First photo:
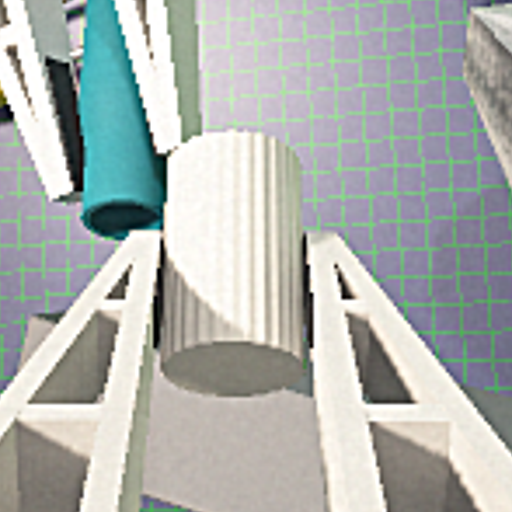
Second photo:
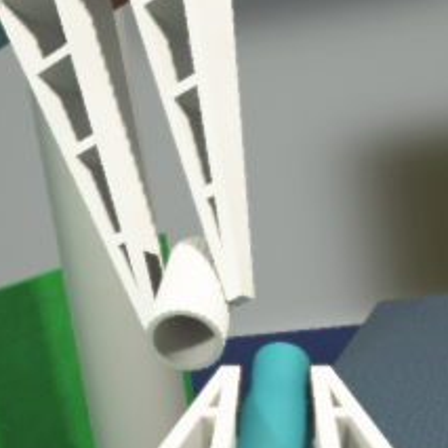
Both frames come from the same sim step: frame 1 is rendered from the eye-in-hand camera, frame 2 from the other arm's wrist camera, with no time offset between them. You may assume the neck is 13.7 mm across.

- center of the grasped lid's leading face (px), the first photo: (234, 165)
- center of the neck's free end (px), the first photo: (125, 221)
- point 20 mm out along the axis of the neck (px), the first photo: (118, 342)
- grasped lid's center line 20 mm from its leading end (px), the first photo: (233, 292)
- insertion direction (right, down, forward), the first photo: [0.00, -0.82, 0.57]
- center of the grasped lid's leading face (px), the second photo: (184, 340)
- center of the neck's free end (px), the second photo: (281, 363)
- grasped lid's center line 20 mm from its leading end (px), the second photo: (198, 290)
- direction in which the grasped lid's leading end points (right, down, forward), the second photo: [-0.09, 0.54, -0.84]
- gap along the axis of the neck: 0.2 mm
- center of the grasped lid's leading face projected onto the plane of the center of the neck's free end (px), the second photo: (184, 341)
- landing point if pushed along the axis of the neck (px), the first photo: (234, 164)

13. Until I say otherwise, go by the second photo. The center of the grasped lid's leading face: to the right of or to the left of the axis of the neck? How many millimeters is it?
24.0 mm left

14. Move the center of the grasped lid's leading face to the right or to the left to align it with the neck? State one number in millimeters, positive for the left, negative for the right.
-24.0

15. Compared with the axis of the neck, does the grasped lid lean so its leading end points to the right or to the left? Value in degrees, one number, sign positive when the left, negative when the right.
0

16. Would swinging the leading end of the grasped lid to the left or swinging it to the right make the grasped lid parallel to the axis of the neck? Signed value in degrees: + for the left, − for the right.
0

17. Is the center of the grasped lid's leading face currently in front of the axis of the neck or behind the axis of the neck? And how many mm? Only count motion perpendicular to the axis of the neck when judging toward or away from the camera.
1.4 mm in front

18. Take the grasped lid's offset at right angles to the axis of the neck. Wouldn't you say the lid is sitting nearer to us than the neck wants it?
Yes
